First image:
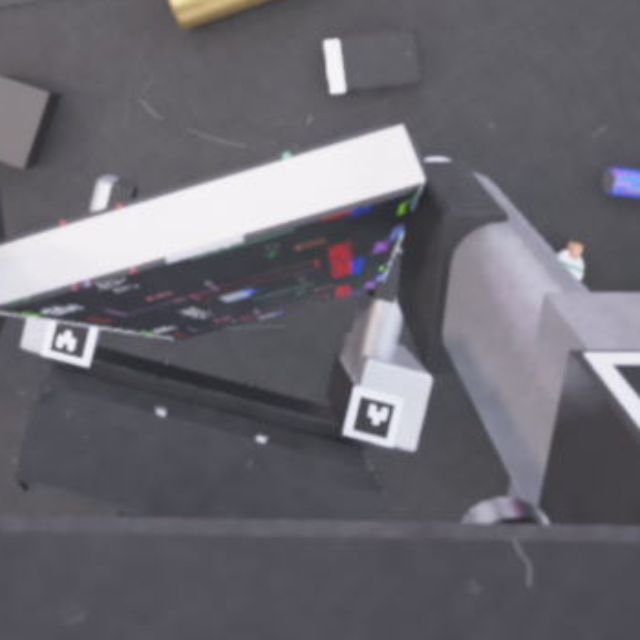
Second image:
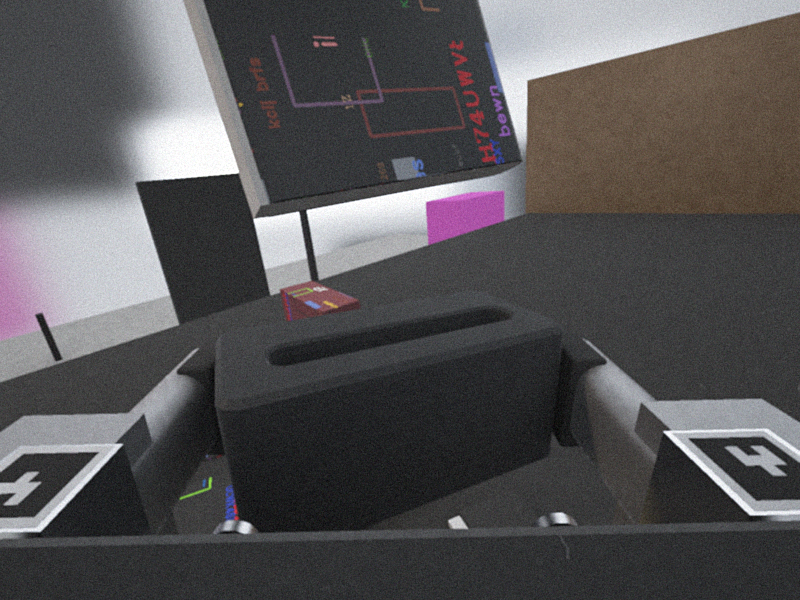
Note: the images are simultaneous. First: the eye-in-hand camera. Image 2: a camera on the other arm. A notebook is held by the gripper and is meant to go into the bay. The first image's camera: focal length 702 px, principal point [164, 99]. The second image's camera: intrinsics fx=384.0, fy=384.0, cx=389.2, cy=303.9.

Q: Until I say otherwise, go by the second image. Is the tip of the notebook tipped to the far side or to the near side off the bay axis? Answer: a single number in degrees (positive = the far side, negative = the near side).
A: -14
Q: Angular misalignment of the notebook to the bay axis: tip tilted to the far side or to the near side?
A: near side
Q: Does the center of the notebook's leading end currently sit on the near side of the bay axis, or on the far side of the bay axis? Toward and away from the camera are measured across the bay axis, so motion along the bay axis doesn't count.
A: near side
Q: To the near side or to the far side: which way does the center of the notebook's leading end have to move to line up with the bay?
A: far side
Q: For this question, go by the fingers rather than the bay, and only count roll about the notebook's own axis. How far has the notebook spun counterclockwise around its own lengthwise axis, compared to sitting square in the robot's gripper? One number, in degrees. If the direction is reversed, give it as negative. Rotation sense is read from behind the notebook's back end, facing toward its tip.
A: 14
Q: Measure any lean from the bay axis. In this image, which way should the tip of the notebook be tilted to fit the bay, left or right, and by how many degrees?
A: Left, 16 degrees
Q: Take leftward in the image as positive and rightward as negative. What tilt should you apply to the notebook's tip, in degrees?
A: 16°
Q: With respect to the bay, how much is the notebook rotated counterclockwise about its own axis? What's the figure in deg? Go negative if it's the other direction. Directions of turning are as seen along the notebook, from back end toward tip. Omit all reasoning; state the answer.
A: 7
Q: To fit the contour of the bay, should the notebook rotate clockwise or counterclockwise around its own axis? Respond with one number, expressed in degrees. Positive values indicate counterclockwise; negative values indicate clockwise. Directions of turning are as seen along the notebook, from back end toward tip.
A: -7
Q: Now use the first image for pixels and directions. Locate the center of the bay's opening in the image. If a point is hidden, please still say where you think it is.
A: [259, 255]
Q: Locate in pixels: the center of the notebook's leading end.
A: [273, 296]
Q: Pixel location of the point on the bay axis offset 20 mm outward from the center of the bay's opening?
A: [265, 267]
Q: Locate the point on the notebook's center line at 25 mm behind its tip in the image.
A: [263, 287]
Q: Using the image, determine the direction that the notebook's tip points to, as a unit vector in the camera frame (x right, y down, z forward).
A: [0.24, 0.34, 0.91]
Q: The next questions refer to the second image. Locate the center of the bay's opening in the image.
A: [401, 330]
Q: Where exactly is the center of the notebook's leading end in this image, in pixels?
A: [408, 185]
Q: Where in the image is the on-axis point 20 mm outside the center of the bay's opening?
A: [399, 250]
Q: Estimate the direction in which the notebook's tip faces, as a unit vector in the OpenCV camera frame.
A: [0.29, 0.95, 0.06]
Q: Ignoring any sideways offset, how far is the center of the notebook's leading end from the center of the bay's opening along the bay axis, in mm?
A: 34.4 mm
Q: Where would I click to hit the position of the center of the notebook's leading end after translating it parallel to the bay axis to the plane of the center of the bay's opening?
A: [411, 338]
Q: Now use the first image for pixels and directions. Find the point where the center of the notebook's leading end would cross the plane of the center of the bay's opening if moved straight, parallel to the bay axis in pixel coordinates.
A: [262, 272]
